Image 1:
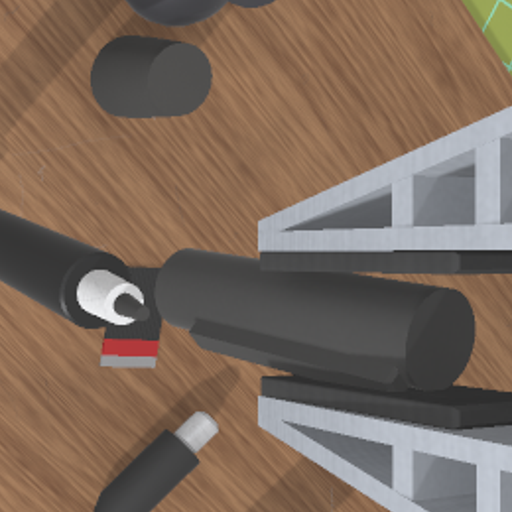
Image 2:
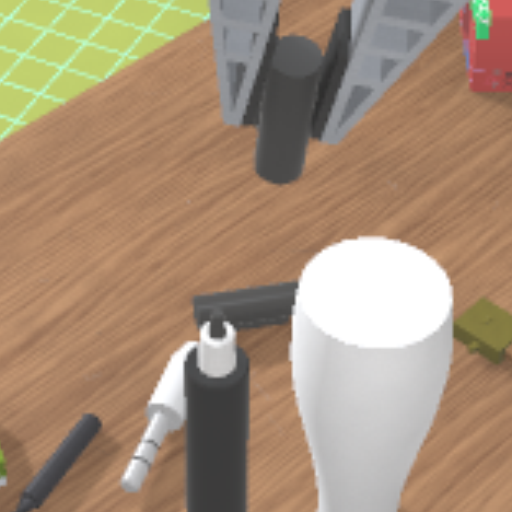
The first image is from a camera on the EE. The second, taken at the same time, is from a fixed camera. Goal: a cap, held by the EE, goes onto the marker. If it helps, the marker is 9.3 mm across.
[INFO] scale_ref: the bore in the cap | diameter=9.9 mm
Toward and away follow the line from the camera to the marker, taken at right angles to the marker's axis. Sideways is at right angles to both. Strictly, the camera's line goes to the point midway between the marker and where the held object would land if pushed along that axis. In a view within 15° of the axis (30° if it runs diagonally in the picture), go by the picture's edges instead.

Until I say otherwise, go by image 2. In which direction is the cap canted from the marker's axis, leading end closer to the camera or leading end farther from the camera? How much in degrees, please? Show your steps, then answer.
If it were straight, the cap would be seen about 48° from end-on
It's seen about 37° from end-on
Its tail end leans 48 - 37 = 11° closer to the camera, so its leading end points farther from the camera
Final answer: 11° farther
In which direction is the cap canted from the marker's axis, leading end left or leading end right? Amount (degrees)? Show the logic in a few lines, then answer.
Leading end at [278, 164]
30 mm back along its center line: [291, 84]
If it were straight, that would be at [281, 65]
The difference has a component of 9.4 px right
At about 4.51 px/mm, that's 9.4 / 4.51 = 2.1 mm
Its tail end leans asin(2.1 / 30) = 4° that way, so its leading end points left
Final answer: 4° left
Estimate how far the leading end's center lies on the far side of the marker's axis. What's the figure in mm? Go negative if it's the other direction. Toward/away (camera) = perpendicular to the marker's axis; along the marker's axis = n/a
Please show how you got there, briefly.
Image 2: leading end at [278, 164], marker at [217, 312]
Image 1: leading end at [184, 287], marker at [143, 313]
Let g be the gap along the axis, d the offset away from image 2's camera, and s the offset to the right in image 2
s ≈ 13.9 mm
In image 2 it looks 34.3 mm out along the axis: 0.69 g + 0.73 d - 0.02 s = 34.3
In image 1 it looks 3.5 mm out along the axis: 0.55 g - 0.75 d - 0.37 s = 3.5
Solving: g = 35.1 mm, d = 14.2 mm
Final answer: 14.2
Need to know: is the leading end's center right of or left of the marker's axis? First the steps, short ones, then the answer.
Leading end at [278, 164], marker at [217, 312]
Gap along the axis ≈ 35.0 mm
Pushed straight on, it lands at [275, 270]
Its miss has a component of 57.3 px right
Scale that way ≈ 4.12 px/mm
Offset = 57.3 / 4.12 = 13.9 mm
Final answer: right
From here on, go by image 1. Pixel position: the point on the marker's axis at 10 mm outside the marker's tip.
[172, 328]
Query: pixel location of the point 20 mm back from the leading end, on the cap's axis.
[296, 310]
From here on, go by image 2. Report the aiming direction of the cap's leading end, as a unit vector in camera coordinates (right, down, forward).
[-0.06, 0.62, 0.78]
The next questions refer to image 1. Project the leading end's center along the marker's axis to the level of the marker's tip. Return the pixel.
[76, 243]
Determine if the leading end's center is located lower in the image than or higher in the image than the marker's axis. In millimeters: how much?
6.7 mm higher
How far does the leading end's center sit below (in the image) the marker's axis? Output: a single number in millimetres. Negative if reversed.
-6.7
